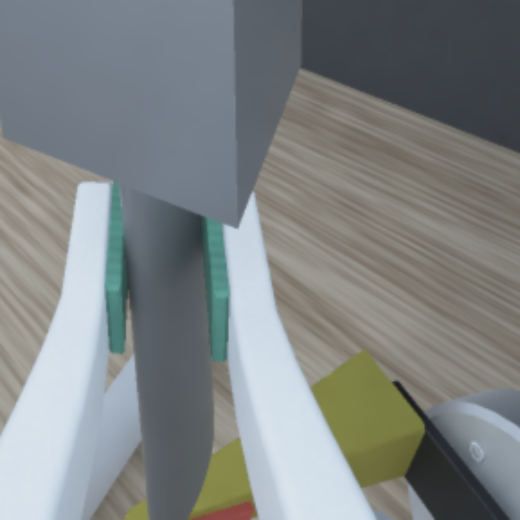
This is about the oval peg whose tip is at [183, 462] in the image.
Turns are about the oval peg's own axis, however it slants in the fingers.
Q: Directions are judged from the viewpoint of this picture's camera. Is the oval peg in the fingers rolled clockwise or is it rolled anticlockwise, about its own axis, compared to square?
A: clockwise
